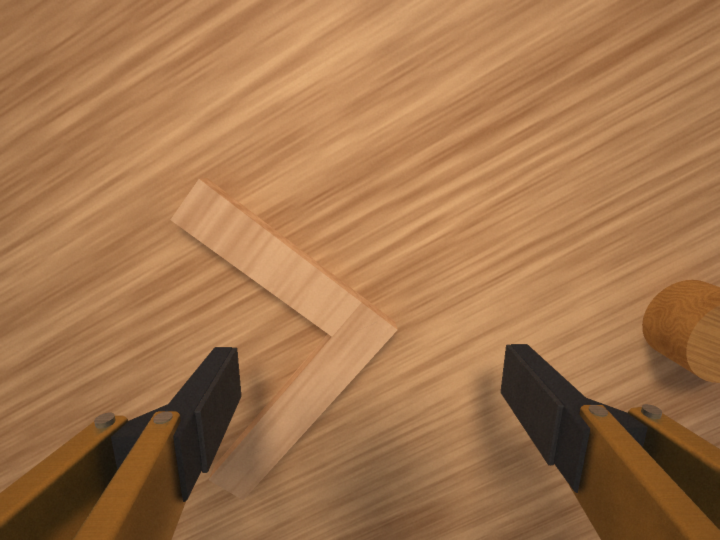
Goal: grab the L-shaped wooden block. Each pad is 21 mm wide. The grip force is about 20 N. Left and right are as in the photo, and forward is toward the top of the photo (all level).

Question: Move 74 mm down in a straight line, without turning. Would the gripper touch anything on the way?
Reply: Yes
